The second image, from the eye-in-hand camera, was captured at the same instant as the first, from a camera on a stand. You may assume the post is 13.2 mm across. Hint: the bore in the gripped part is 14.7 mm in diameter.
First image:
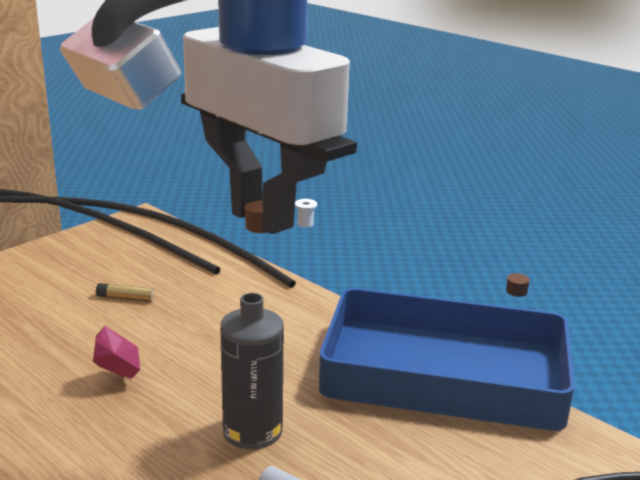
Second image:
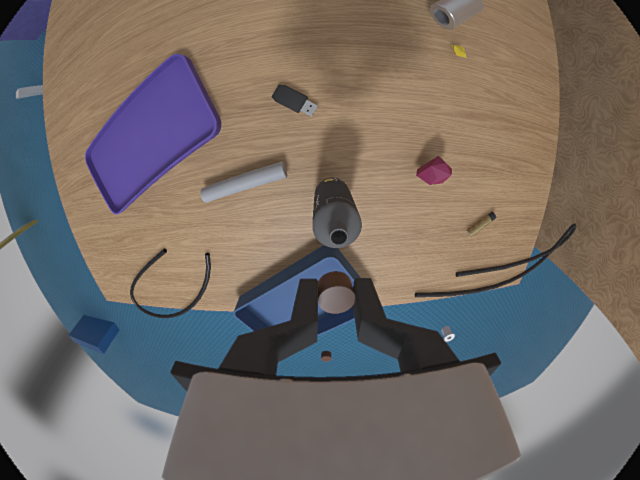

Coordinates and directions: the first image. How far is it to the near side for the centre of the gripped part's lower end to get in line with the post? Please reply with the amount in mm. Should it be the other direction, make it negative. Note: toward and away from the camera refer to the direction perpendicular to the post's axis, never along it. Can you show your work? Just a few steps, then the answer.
The first image: leading end at x=261, y=227, post at x=251, y=298
The second image: leading end at x=334, y=284, post at x=338, y=237
Let g be the gap along the axis, d the offset away from the first image's camera, and s the offset to the right in the first image
s ≈ 5.5 mm
In the first image it looks 38.1 mm out along the axis: 0.87 g + 0.5 d = 38.1
In the second image it looks -5.7 mm across the axis (right is positive): 0.66 d - 0.75 s = -5.7
Solving: g = 45.2 mm, d = -2.4 mm
=> -2.4

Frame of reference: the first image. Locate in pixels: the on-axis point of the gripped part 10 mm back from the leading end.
x=260, y=209

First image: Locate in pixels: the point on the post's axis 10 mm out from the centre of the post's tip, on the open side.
x=251, y=282

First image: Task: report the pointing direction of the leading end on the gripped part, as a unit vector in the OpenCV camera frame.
[0.01, 0.91, 0.41]

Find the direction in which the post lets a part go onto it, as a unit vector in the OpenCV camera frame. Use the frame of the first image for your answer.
[-0.03, 0.90, 0.44]

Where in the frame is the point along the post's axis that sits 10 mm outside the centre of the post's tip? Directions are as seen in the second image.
x=340, y=245

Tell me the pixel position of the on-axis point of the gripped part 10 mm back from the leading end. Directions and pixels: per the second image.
x=336, y=297

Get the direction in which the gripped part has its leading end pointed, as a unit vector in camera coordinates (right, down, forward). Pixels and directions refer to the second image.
[-0.05, -0.47, 0.88]

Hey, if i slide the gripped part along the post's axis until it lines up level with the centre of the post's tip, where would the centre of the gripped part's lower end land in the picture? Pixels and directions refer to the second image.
x=330, y=241

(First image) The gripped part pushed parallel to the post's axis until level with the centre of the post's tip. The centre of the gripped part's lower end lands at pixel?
x=261, y=300

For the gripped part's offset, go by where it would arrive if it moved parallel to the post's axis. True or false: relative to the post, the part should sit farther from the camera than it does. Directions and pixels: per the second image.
False

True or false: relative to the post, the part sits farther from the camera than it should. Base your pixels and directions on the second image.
True
